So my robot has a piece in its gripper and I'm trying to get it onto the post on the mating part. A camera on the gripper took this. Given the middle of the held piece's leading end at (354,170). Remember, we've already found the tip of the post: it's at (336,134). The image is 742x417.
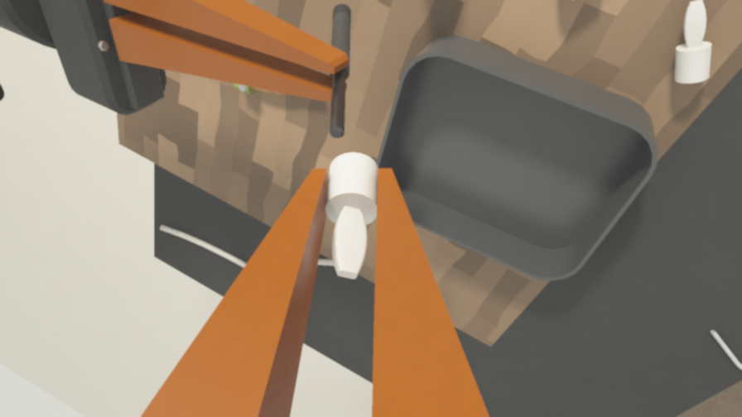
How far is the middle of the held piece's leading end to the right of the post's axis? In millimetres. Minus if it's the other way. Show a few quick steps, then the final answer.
Leading end at (354,170), post at (336,134)
Gap along the axis ≈ 20.6 mm
Pushed straight on, it lands at (354,127)
Its miss has a component of 17.4 px right
Scale that way ≈ 2.86 px/mm
Offset = 17.4 / 2.86 = 6.1 mm
Answer: 6.1

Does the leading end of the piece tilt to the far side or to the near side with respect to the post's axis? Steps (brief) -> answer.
If it were straight, the piece would be seen about 46° from end-on
It's seen about 43° from end-on
Its back end leans 46 - 43 = 3° to the near side, so its leading end points to the far side
Answer: far side

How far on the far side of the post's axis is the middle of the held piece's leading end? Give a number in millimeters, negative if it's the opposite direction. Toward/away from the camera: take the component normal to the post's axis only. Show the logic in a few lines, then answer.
Leading end at (354,170), post at (336,134)
Gap along the axis ≈ 20.6 mm
Pushed straight on, it lands at (354,127)
Its miss has a component of 7.6 px to the near side
Scale that way ≈ 2.18 px/mm
Offset = 7.6 / 2.18 = 3.5 mm
Answer: -3.5
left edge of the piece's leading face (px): (329,169)
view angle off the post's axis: 42°
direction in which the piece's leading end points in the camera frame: [0.02, -0.74, 0.67]
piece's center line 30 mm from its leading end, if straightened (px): (353,247)
